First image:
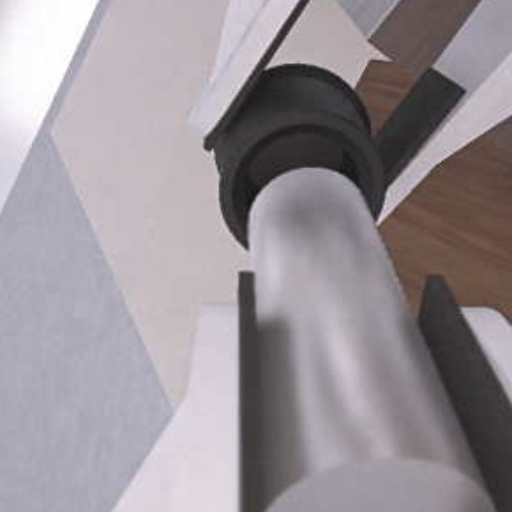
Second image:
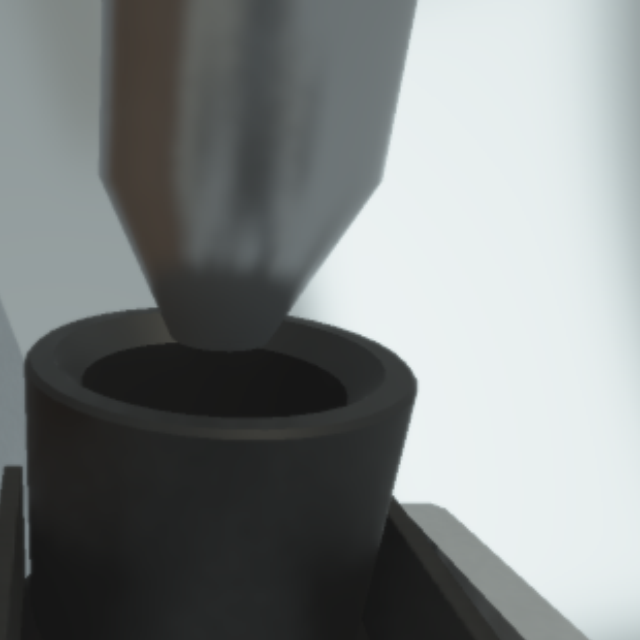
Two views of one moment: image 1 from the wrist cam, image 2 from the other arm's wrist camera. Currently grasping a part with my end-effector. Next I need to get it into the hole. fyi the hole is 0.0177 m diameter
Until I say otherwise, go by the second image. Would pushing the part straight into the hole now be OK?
Yes. It's lined up and straight, so slide it straight in.
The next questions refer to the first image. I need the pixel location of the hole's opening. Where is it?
(302, 195)
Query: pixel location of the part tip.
(302, 197)
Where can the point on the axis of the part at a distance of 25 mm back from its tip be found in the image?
(320, 281)
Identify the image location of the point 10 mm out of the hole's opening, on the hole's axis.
(308, 223)
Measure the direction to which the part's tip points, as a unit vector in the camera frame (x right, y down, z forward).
[0.01, -0.55, 0.83]
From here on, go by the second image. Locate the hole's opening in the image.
(213, 354)
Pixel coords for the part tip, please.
(218, 336)
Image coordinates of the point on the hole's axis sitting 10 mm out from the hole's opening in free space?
(230, 194)
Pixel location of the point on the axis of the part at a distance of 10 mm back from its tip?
(236, 171)
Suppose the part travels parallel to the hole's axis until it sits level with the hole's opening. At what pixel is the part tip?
(217, 355)
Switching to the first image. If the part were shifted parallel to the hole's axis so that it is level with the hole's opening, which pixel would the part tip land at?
(301, 194)
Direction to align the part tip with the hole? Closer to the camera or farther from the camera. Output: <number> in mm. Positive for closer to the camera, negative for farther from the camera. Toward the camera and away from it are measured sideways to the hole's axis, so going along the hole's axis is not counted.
0
